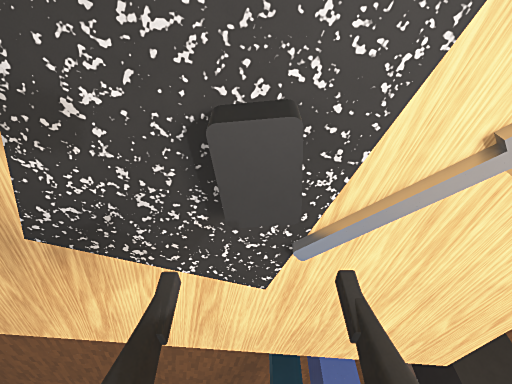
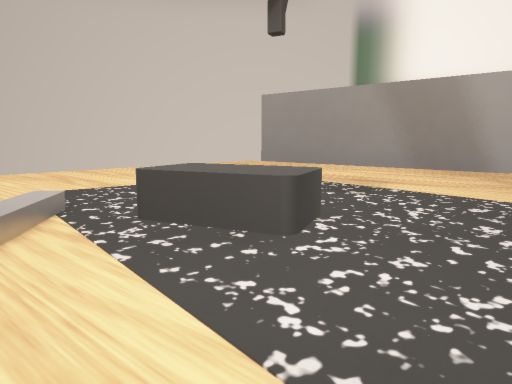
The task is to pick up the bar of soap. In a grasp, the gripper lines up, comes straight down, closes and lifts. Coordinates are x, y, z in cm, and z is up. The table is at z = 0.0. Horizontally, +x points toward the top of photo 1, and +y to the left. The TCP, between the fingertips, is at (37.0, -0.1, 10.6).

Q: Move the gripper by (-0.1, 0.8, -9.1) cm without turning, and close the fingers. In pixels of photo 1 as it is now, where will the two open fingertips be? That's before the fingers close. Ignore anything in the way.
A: (196, 165) and (295, 164)

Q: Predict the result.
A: A finger hits the bar of soap on the way in.

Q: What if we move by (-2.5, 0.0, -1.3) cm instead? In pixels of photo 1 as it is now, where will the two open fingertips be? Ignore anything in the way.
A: (193, 282) and (322, 281)

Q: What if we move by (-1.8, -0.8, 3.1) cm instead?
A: (192, 369) and (365, 368)

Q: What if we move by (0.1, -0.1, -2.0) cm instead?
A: (189, 241) and (328, 240)

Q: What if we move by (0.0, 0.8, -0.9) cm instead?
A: (167, 259) and (315, 258)
